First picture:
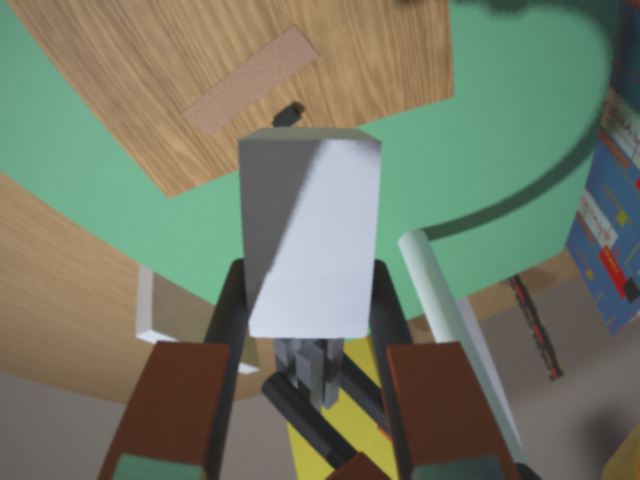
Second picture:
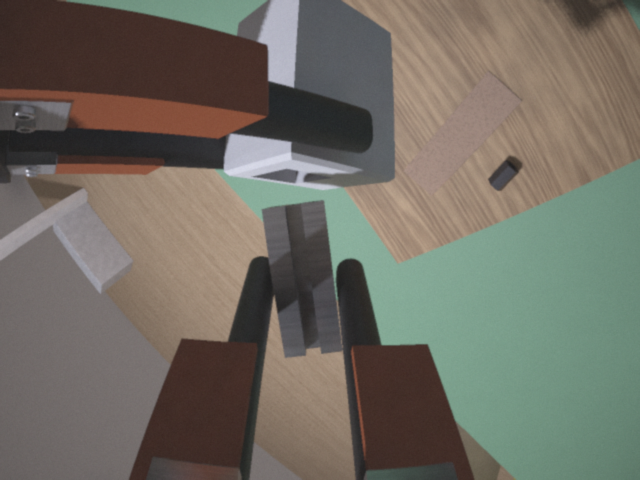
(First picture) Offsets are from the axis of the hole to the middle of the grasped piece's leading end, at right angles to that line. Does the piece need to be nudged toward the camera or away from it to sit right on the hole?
Away from it
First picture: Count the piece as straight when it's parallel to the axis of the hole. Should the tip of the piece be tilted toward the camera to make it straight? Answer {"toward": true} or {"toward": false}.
{"toward": false}
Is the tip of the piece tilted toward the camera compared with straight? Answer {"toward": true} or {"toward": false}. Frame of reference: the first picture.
{"toward": true}
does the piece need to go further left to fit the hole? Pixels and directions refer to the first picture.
yes
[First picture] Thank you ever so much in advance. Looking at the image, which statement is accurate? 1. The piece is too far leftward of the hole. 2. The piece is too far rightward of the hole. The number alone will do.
2
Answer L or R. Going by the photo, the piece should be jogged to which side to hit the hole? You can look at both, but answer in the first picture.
L
